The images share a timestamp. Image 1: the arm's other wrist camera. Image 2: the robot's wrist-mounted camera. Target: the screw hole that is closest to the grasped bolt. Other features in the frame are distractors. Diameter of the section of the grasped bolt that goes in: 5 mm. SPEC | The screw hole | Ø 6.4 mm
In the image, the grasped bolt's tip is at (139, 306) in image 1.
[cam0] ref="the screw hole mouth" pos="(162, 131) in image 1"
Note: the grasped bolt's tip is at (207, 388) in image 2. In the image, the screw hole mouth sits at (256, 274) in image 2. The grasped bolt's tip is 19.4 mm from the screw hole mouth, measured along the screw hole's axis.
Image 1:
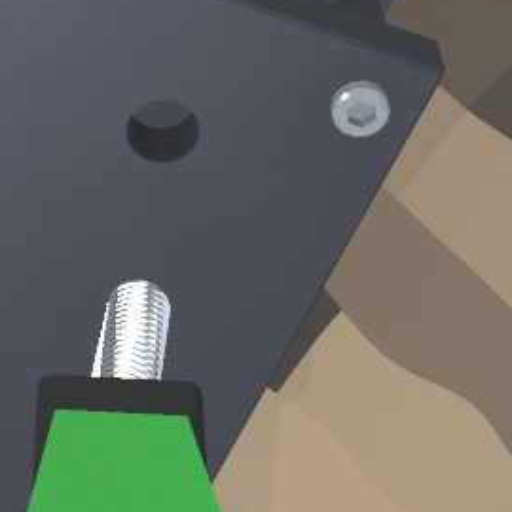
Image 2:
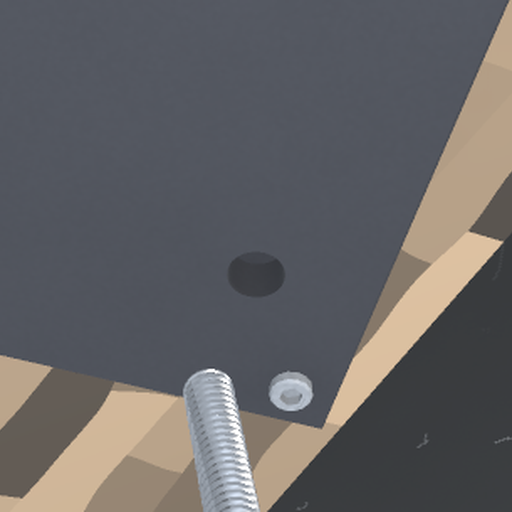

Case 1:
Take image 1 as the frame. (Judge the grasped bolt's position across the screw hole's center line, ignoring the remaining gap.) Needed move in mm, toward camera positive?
3.9 mm
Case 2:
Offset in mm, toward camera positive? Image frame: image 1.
-3.9 mm
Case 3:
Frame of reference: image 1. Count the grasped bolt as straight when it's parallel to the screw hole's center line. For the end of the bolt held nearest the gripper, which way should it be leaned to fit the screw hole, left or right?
right
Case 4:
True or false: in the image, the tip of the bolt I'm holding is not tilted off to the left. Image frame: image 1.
True
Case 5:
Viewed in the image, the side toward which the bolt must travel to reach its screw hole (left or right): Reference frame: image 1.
Right
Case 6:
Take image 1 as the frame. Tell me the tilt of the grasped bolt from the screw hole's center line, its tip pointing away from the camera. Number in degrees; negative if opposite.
11
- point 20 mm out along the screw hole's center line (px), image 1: (169, 269)
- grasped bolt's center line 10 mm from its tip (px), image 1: (128, 367)
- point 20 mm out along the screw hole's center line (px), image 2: (250, 407)
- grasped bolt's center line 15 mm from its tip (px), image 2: (228, 491)
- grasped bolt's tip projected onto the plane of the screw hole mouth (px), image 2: (217, 260)
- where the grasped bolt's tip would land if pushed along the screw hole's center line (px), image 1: (136, 170)
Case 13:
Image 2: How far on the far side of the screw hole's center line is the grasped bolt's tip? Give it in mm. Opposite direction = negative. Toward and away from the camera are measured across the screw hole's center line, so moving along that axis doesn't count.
-1.7
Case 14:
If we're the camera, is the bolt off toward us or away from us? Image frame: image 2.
toward us
